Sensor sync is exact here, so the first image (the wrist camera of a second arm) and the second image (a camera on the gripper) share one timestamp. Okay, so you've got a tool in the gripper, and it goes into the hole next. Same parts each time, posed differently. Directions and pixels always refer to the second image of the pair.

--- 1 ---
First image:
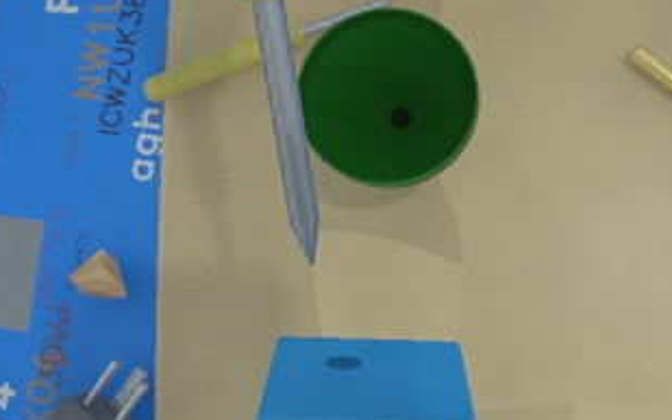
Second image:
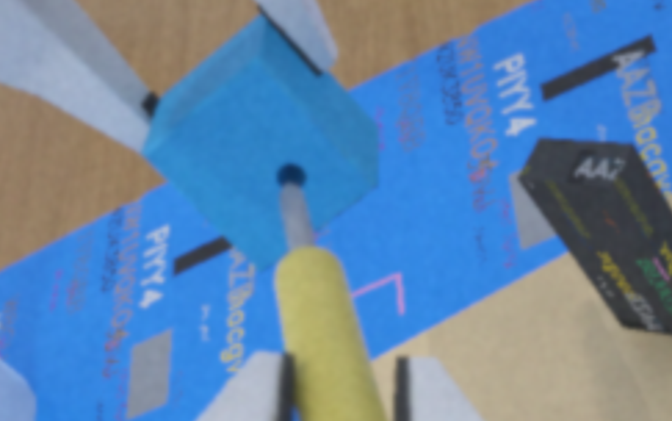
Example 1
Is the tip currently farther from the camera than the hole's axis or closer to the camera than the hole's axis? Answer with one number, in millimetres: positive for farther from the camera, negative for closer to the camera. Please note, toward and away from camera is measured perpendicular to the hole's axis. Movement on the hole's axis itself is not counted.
-5.8
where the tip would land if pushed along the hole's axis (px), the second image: [293, 145]
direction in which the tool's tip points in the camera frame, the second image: [-0.14, -0.43, 0.89]

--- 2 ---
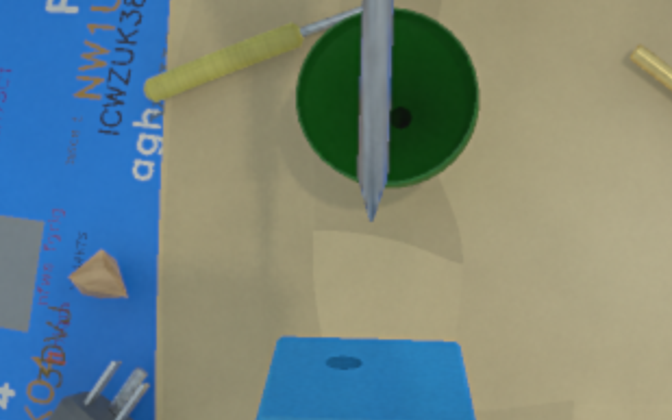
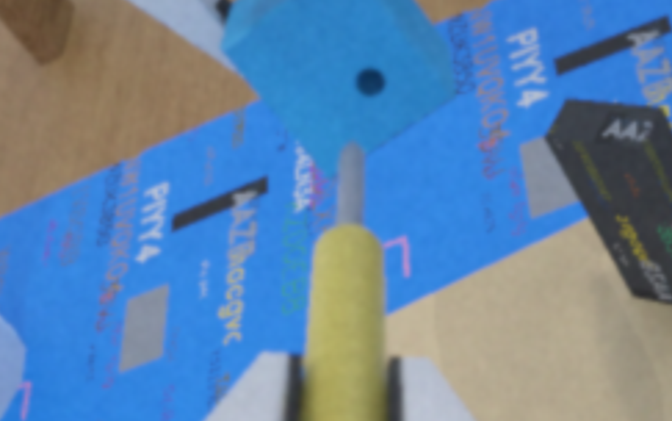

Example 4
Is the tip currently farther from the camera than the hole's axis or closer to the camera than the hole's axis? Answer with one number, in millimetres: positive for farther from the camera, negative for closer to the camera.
+1.9
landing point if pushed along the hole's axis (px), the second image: [354, 92]
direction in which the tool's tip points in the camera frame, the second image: [-0.01, -0.53, 0.85]

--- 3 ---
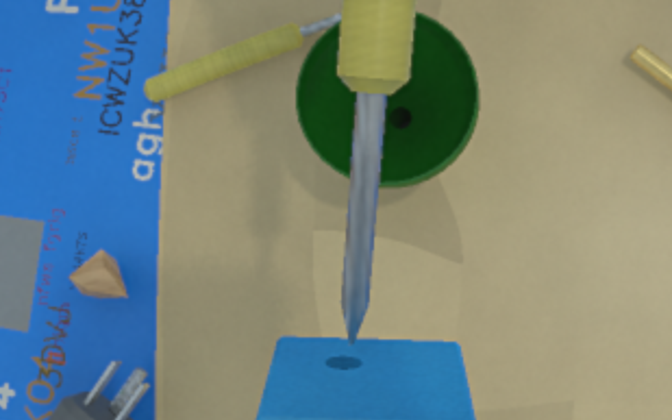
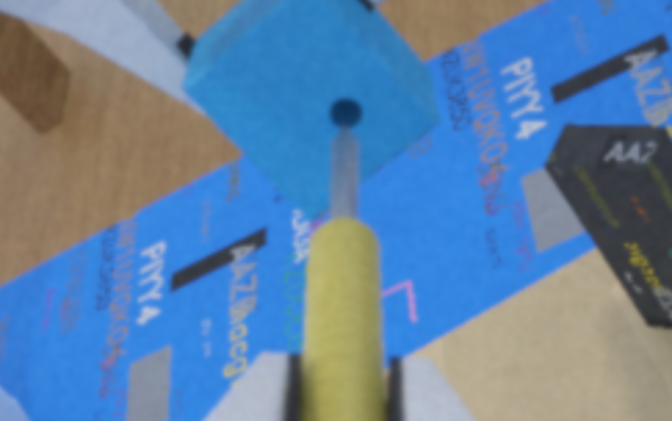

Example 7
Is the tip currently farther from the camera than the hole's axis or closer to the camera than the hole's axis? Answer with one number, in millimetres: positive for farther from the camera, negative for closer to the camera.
+1.4
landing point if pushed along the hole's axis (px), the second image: [344, 122]
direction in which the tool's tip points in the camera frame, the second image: [-0.02, -0.56, 0.83]

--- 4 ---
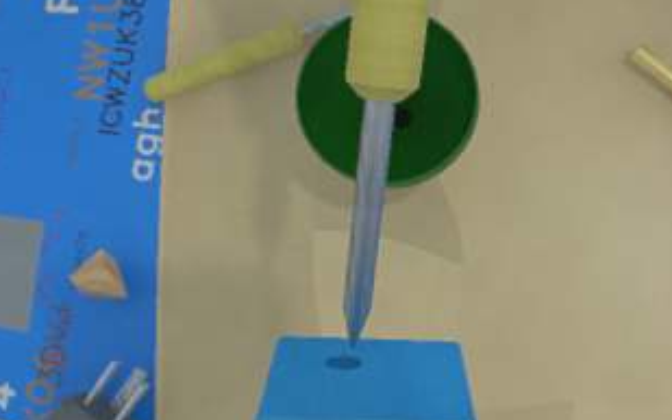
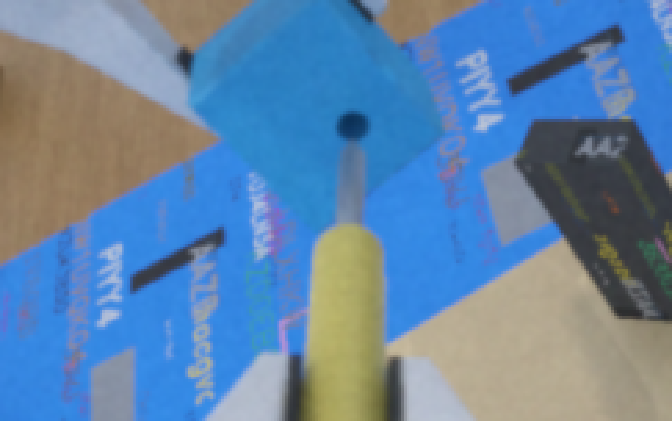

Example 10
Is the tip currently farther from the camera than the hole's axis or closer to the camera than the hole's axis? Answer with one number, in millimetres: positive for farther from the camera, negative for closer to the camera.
+1.6
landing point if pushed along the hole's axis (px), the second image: [352, 136]
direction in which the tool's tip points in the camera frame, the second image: [-0.01, -0.53, 0.85]

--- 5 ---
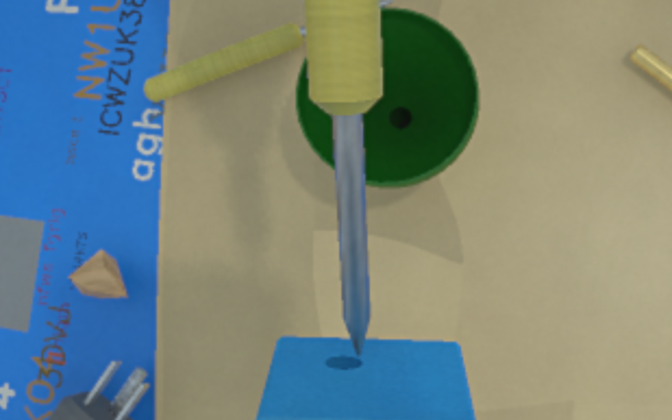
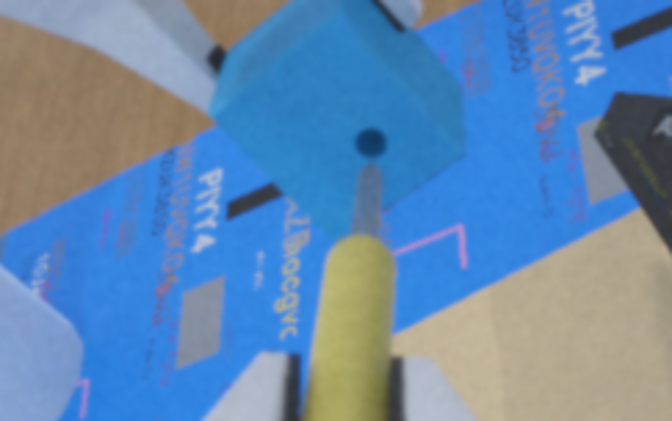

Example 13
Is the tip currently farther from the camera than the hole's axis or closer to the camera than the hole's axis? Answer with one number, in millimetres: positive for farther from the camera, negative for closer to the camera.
+3.3
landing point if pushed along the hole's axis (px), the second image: [372, 162]
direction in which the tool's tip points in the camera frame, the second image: [0.03, -0.48, 0.88]

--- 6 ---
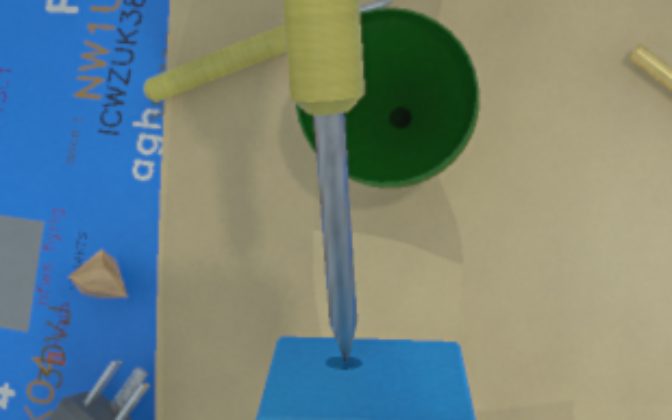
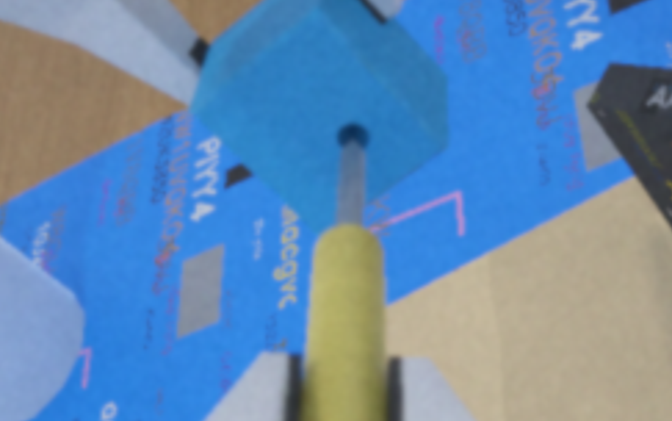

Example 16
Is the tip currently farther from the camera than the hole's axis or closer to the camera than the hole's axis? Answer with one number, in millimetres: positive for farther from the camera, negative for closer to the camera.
+0.5
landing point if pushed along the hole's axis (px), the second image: [352, 140]
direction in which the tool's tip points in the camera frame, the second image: [-0.01, -0.53, 0.85]
